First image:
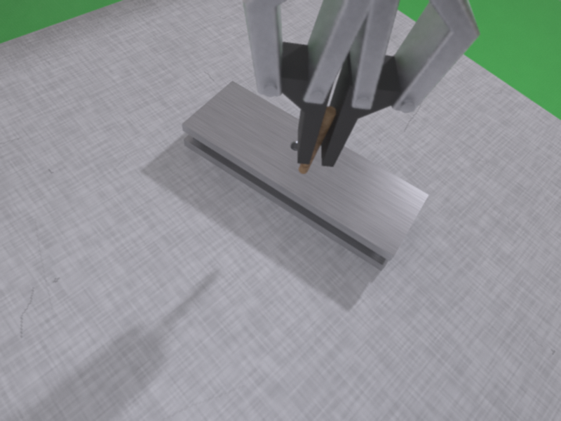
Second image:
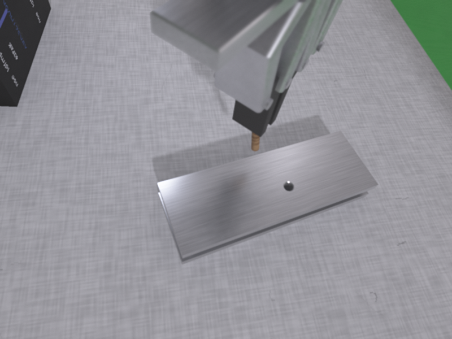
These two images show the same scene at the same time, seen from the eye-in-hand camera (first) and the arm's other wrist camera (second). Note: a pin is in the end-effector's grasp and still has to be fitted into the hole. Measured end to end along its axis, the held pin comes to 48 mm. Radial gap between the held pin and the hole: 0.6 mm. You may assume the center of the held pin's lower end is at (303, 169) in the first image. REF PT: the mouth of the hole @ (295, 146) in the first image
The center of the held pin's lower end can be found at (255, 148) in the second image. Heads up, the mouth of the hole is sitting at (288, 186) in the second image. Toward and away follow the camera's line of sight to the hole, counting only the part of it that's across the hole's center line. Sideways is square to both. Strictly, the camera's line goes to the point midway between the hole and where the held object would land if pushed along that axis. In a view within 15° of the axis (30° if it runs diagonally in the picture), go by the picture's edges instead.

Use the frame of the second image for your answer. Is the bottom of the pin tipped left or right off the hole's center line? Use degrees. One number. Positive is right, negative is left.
11

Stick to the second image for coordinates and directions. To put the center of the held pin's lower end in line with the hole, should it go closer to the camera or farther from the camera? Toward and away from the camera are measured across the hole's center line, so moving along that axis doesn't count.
closer

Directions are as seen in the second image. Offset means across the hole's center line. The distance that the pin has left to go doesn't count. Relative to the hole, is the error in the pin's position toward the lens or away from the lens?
Away from the lens

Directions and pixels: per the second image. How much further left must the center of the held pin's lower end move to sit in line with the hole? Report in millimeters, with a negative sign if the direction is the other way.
-27.2

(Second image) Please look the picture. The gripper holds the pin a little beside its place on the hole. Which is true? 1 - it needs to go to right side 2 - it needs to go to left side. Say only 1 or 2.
1
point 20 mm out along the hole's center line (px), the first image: (302, 119)
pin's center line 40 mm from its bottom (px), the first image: (324, 123)
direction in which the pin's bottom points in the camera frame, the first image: [-0.15, 0.35, 0.93]
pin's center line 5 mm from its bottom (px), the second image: (255, 142)
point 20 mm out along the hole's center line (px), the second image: (299, 169)
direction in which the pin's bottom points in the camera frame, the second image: [0.04, 0.58, 0.81]
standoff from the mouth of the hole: 15.7 mm
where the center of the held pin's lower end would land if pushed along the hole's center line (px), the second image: (249, 162)
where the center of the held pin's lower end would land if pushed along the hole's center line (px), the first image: (297, 188)

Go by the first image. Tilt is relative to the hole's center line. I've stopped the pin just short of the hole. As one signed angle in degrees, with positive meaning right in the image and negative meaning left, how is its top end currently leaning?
4°
